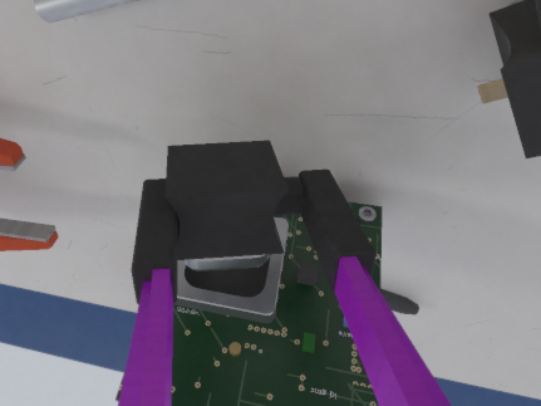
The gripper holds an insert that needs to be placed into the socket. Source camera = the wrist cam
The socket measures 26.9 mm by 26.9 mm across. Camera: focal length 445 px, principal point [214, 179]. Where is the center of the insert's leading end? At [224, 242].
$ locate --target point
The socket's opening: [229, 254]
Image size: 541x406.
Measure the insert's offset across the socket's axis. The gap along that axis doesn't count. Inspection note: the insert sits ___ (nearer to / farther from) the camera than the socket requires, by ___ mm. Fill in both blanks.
Nearer to, 4 mm
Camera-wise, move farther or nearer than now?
Farther
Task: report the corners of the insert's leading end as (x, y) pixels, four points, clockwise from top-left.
[185, 222], [257, 217], [268, 266], [186, 272]
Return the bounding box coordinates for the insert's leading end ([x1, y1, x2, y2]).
[185, 217, 268, 272]
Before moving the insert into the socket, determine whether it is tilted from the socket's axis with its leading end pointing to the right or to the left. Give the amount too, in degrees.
5° left
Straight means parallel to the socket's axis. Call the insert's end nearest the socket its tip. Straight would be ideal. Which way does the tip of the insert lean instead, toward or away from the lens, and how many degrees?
Toward the lens, 21°
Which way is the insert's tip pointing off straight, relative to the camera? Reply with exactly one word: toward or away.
toward
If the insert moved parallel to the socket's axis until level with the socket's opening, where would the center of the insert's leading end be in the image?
[227, 265]
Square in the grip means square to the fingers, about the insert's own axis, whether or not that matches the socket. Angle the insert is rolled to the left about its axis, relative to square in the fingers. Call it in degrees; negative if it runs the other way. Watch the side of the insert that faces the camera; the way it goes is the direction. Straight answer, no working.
0
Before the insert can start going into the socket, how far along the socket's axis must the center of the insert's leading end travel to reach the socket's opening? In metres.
0.015 m
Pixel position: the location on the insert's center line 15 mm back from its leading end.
[223, 201]
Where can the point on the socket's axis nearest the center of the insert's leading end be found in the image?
[226, 231]
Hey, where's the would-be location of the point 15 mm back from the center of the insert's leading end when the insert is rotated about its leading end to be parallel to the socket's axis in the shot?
[220, 216]
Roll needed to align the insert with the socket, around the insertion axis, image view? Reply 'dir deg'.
cw 18
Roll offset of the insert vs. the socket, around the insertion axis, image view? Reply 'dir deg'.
ccw 18
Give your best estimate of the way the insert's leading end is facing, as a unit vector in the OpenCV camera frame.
[0.03, 0.85, 0.52]
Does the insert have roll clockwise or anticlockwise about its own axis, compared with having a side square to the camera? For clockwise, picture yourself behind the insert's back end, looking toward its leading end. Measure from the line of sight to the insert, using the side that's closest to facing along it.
anticlockwise
